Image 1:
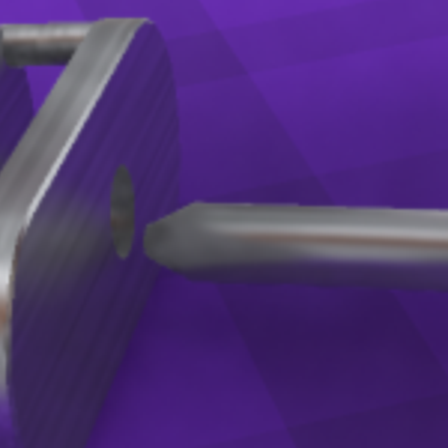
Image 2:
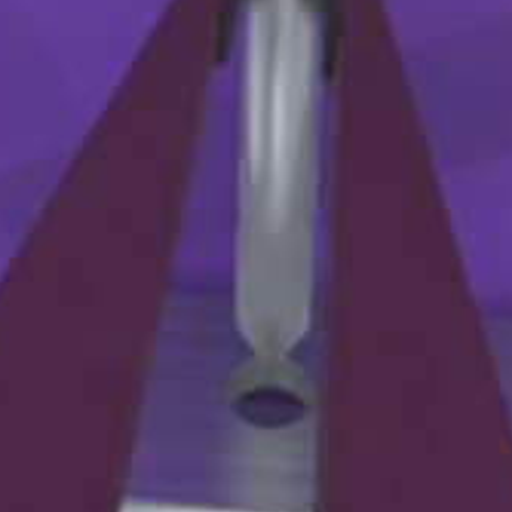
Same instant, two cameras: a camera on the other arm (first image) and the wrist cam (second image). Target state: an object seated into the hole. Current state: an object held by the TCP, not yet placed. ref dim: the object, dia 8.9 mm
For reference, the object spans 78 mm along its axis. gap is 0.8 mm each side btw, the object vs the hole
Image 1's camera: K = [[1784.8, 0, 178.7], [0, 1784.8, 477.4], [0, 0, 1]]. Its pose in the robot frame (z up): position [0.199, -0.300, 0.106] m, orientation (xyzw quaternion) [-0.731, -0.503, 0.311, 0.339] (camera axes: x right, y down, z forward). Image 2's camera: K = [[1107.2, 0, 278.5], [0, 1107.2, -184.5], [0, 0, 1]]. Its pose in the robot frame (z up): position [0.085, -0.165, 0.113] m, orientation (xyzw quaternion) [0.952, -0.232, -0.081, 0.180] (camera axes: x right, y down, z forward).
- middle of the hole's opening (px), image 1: (123, 212)
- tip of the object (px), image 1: (147, 240)
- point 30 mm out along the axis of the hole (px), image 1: (392, 210)
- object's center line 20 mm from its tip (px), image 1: (324, 247)
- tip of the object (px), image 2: (271, 351)
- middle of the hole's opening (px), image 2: (269, 390)
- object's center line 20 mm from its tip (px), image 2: (276, 219)
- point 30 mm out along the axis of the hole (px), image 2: (274, 193)
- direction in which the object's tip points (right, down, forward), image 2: [-0.03, 0.94, 0.35]
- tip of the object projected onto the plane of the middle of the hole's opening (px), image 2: (271, 365)
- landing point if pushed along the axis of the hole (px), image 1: (127, 240)

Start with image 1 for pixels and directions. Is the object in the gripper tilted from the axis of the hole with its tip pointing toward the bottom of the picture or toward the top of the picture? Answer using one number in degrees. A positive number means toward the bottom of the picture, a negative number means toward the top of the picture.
-2

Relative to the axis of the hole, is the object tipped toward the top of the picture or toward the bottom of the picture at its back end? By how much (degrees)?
down, 2°

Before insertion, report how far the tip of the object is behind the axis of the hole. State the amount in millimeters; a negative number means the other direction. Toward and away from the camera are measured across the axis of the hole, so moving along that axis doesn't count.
+1.8

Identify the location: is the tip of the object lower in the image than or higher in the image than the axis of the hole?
lower

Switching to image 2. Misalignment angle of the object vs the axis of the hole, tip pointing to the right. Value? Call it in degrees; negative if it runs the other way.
-1

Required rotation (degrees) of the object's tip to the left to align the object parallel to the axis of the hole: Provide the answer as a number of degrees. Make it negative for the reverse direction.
-1
